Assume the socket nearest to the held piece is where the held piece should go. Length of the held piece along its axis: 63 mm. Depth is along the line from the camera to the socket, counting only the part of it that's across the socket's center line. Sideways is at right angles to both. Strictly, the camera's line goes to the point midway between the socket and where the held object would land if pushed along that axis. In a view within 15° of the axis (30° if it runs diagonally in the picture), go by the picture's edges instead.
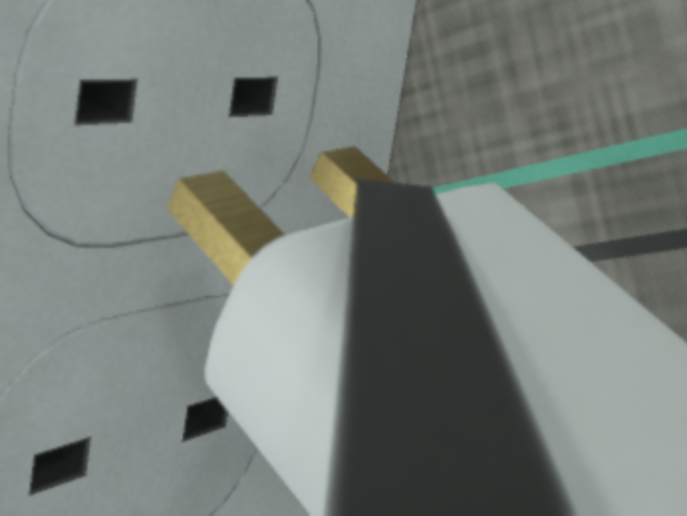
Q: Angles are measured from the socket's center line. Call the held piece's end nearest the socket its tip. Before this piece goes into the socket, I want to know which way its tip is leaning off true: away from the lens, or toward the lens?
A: Toward the lens
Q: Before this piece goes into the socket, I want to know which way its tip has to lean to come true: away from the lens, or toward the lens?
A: Away from the lens
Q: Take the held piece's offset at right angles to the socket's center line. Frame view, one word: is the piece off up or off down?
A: down
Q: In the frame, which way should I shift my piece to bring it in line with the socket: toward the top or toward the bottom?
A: top
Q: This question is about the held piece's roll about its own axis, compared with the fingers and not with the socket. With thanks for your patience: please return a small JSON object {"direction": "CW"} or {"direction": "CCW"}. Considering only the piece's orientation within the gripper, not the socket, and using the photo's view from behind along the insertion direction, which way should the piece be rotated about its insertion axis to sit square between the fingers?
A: {"direction": "CCW"}
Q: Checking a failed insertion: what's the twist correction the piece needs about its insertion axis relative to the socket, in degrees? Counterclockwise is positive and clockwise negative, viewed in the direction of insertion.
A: -2°
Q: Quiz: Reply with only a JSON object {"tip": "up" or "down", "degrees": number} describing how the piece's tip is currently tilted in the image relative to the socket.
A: {"tip": "up", "degrees": 18}
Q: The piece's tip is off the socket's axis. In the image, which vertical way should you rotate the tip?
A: Down
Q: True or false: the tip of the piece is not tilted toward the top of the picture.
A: False
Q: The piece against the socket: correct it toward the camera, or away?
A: toward the camera
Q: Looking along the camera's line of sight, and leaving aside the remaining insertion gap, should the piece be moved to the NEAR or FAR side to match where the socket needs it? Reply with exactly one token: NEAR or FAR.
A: NEAR
